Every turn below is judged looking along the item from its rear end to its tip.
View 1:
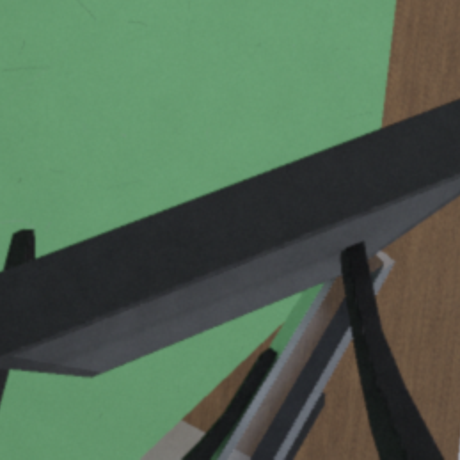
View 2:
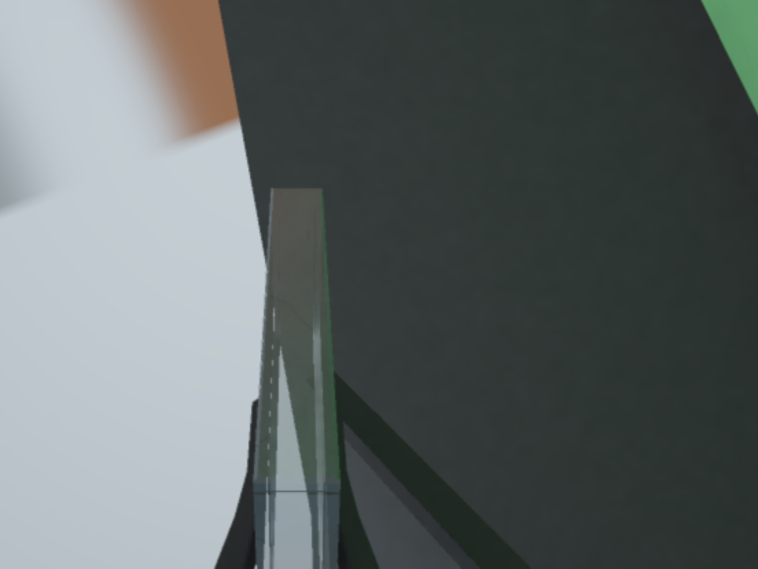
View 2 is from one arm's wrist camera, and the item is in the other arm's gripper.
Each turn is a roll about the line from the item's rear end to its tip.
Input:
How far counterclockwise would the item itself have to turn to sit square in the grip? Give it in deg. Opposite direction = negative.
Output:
-21

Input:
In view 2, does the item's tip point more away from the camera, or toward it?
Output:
Toward

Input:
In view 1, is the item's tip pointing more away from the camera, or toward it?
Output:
Away

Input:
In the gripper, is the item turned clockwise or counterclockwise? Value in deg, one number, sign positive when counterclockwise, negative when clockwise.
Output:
21
